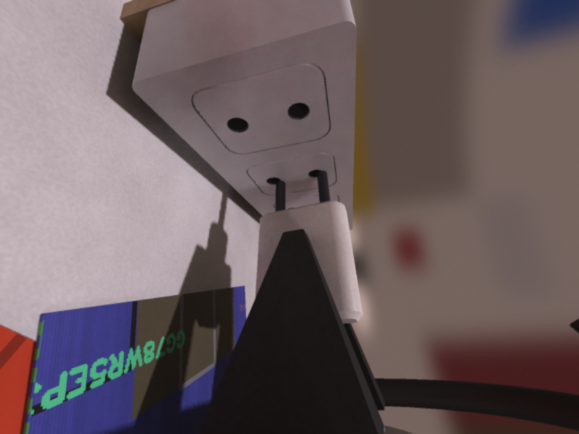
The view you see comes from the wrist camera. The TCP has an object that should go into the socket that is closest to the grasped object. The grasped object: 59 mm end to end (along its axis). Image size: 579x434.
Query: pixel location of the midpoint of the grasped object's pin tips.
[300, 178]

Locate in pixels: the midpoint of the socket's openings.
[294, 177]

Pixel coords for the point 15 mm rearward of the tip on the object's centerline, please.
[302, 206]

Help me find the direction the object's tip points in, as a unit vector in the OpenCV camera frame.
[-0.02, -0.86, 0.50]

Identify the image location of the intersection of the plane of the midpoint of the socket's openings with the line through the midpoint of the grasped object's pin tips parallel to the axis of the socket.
[300, 176]

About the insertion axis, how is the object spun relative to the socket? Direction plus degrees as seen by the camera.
CCW 5°

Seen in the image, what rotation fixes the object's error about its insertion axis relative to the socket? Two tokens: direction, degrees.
clockwise 5

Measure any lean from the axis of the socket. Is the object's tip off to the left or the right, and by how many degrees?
The right, 2°

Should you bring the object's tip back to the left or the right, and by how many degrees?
The left, 2°

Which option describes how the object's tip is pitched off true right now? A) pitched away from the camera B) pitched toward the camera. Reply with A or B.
A

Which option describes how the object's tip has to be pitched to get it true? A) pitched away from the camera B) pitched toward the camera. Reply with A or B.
B

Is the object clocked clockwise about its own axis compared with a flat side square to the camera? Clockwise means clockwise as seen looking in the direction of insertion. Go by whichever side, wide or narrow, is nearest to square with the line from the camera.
no

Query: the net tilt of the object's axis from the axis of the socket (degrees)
11
